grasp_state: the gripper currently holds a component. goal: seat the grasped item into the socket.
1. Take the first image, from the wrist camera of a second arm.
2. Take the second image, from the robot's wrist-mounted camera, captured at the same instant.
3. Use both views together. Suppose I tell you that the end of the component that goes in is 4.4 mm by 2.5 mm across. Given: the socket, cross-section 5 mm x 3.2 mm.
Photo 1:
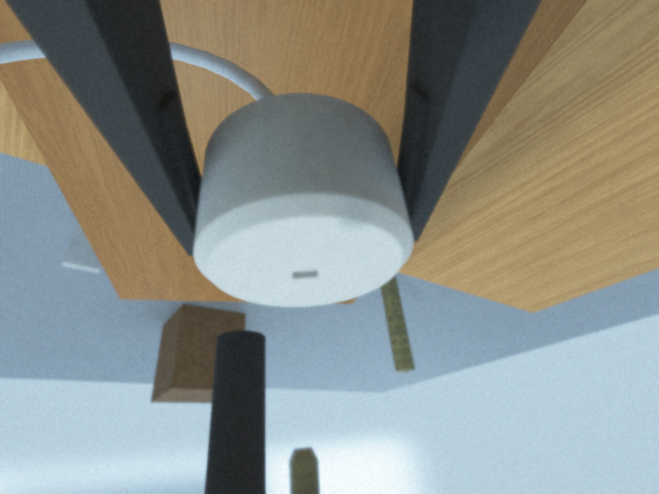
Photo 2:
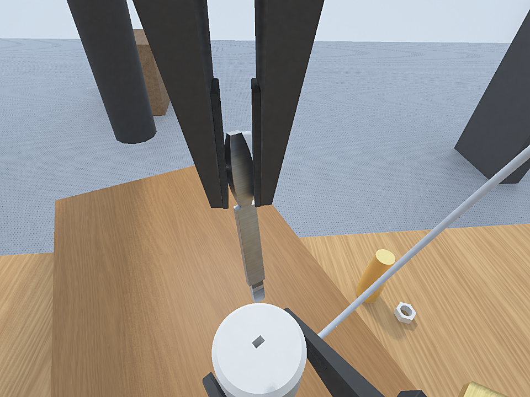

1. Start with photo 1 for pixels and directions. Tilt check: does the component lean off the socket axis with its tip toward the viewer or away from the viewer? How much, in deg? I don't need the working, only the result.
toward, 9°

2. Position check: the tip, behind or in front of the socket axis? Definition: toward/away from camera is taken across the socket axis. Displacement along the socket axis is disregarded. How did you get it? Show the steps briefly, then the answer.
Photo 1: tip at (303, 448), socket at (305, 274)
Photo 2: tip at (258, 300), socket at (258, 341)
Let g be the gap along the axis, d the offset away from photo 1's camera, and s the offset to the right in photo 1
s ≈ -2.0 mm
In photo 1 it looks 27.4 mm out along the axis: 0.9 g + 0.44 d + 0.01 s = 27.4
In photo 2 it looks 0.2 mm across the axis (right is positive): -0.63 d - 0.78 s = 0.2
Solving: g = 29.4 mm, d = 2.2 mm
Answer: behind

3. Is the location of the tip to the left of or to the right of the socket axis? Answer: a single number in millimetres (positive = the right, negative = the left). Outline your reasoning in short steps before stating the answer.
Tip at (303, 448), socket at (305, 274)
Gap along the axis ≈ 29.3 mm
Pushed straight in, it lands at (295, 280)
Its miss has a component of 10.4 px to the left
Scale that way ≈ 5.09 px/mm
Offset = 10.4 / 5.09 = 2.0 mm
Answer: -2.0

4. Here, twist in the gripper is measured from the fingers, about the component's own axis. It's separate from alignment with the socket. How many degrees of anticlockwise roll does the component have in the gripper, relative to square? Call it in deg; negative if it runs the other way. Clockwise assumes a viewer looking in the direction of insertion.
+24

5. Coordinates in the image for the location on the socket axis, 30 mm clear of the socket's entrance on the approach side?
(316, 451)

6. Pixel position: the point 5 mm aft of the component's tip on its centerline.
(304, 485)

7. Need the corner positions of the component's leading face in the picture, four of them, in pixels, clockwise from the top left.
(293, 448), (310, 446), (312, 448), (295, 450)

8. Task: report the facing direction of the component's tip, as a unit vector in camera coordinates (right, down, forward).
[-0.07, -0.93, 0.35]

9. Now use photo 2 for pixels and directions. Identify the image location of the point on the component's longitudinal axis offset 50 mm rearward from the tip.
(242, 187)

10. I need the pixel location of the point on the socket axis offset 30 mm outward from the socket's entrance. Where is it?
(258, 306)

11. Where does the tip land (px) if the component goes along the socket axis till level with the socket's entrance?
(258, 334)

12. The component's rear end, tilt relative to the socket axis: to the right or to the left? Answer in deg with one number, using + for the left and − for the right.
+5

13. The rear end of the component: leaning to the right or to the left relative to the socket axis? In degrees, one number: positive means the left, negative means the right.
+5
